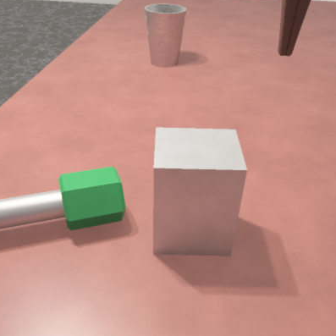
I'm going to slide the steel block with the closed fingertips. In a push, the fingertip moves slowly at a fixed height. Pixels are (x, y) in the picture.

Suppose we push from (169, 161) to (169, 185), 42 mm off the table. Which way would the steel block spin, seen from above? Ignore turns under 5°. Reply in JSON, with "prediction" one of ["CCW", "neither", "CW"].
{"prediction": "CCW"}
